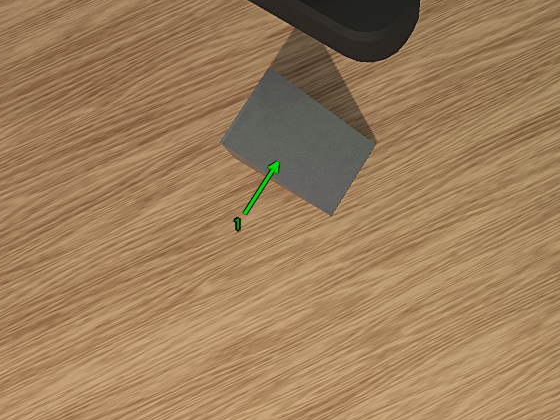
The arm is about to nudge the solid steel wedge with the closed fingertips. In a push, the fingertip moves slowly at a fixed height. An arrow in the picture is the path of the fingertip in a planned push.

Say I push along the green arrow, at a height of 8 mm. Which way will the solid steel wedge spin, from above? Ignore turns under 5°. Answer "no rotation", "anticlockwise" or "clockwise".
no rotation
